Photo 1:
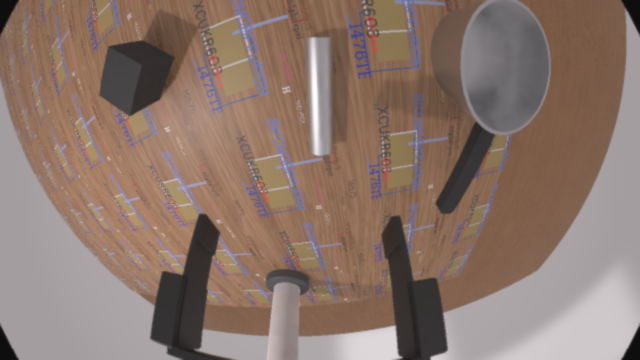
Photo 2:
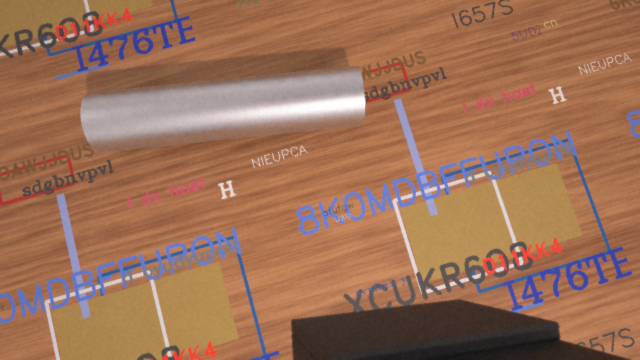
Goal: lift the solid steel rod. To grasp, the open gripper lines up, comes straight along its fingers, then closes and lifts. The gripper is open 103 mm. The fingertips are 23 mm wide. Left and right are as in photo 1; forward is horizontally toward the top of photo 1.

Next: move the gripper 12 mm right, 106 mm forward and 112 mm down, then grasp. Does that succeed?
No

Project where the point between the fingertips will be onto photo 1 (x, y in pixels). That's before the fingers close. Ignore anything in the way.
[316, 30]

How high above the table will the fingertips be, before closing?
25 mm

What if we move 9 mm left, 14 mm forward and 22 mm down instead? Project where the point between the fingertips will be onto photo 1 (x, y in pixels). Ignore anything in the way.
[283, 184]

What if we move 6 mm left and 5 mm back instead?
[288, 232]

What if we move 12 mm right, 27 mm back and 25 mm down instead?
[318, 226]

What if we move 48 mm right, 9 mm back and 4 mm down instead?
[376, 229]

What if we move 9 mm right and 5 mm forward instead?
[313, 221]

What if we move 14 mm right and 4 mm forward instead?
[322, 222]

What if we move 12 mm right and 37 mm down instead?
[317, 187]

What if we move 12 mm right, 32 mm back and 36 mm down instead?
[318, 220]
